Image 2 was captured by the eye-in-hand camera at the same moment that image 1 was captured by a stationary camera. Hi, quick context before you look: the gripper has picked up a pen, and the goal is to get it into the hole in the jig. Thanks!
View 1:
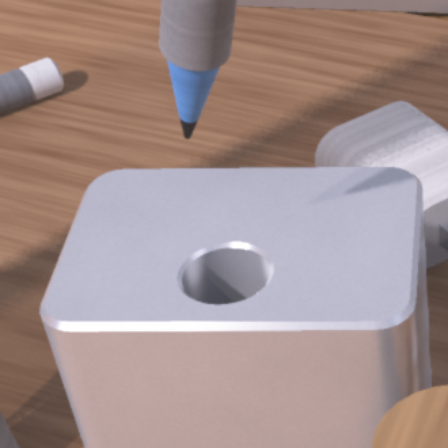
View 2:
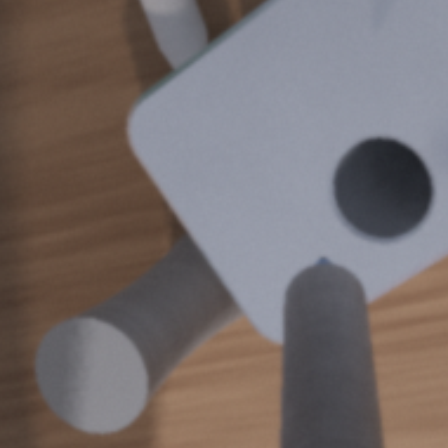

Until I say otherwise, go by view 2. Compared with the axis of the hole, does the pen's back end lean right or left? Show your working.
Leading end at (323, 260)
50 mm back along its center line: (329, 394)
If it were straight, that would be at (186, 389)
The difference has a component of 136.5 px right
At about 8.94 px/mm, that's 136.5 / 8.94 = 15.3 mm
Its back end leans asin(15.3 / 50) = 18° that way, so its leading end points left
Final answer: Right

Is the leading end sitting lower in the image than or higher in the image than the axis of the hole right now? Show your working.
Leading end at (323, 260), hole at (381, 189)
Gap along the axis ≈ 29.5 mm
Pushed straight in, it lands at (381, 205)
Its miss has a component of 16.1 px down in the image
Scale that way ≈ 6.57 px/mm
Offset = 16.1 / 6.57 = 2.5 mm
Final answer: Lower
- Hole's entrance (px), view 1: (225, 272)
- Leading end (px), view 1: (187, 136)
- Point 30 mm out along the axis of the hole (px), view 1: (197, 126)
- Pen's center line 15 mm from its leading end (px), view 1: (193, 64)
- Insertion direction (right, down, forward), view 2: [0.31, -0.37, 0.87]
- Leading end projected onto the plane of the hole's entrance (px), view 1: (215, 280)

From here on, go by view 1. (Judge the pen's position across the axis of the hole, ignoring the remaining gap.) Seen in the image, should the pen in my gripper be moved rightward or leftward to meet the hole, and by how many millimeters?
Rightward, 1.9 mm

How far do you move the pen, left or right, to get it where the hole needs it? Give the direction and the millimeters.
1.9 mm right

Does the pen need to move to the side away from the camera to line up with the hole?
Yes
